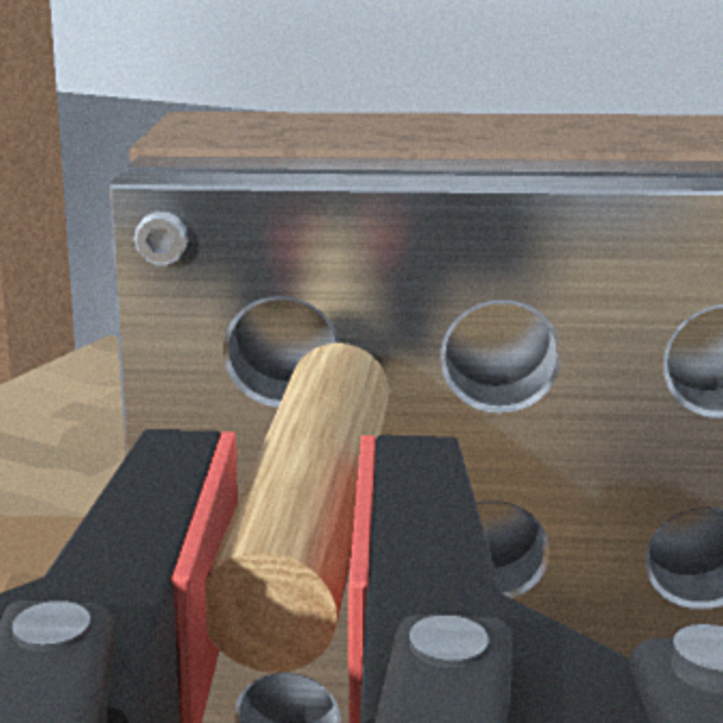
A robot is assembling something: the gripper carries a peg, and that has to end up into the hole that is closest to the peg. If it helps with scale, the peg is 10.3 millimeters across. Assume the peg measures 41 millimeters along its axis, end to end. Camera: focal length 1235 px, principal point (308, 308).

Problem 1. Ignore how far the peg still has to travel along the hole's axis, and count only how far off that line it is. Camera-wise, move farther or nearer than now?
Nearer

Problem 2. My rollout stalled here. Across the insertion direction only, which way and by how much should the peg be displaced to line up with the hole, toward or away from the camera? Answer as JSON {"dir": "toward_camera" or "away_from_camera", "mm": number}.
{"dir": "toward_camera", "mm": 0.8}

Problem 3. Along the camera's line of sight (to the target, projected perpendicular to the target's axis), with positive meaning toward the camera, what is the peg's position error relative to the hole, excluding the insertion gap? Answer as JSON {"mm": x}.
{"mm": -0.8}

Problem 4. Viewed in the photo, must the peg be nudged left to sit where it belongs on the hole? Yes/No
Yes

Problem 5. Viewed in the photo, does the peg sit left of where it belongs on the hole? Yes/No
No

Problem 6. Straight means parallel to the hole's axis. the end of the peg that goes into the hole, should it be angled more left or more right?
left

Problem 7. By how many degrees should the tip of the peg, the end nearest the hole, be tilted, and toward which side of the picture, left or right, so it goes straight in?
4° to the left

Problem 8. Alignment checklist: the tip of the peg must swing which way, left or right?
left

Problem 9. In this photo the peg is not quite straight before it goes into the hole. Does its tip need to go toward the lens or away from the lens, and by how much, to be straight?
Away from the lens, 2°

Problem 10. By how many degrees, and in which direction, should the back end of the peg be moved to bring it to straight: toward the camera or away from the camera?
2°, toward the camera
